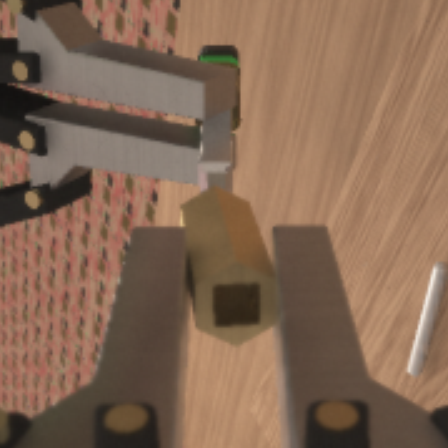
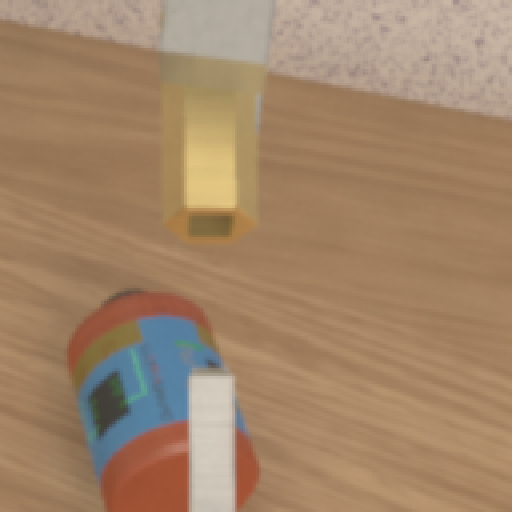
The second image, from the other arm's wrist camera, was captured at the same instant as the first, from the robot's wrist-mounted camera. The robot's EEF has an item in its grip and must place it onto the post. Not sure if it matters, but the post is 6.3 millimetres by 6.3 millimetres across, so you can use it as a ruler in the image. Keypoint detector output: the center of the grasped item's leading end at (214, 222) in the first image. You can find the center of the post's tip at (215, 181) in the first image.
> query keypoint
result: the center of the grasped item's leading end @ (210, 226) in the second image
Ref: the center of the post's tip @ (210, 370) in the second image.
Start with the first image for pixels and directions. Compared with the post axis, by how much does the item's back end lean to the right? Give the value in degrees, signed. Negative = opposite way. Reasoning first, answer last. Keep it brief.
Leading end at (214, 222)
30 mm back along its center line: (235, 301)
If it were straight, that would be at (212, 302)
The difference has a component of 22.9 px to the right
At about 7.0 px/mm, that's 22.9 / 7.0 = 3.3 mm
Its back end leans asin(3.3 / 30) = 6° that way, so its leading end points to the left
Answer: 6
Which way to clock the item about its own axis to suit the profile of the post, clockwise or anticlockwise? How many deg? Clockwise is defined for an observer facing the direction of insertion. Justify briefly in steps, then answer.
Across its leading end, its midline runs from (180, 223) to (249, 220)
Matched to the post, that would run from (180, 223) to (249, 220)
So it's rolled about 0°
Answer: 0°
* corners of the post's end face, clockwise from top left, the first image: (202, 168), (229, 167), (229, 193), (202, 194)
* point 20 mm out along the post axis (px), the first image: (214, 221)
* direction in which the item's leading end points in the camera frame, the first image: [-0.14, -0.44, 0.89]
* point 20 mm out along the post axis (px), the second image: (209, 227)
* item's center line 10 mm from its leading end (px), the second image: (209, 157)
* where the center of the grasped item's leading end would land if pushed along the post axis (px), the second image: (211, 370)
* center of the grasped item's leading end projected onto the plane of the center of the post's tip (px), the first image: (215, 181)
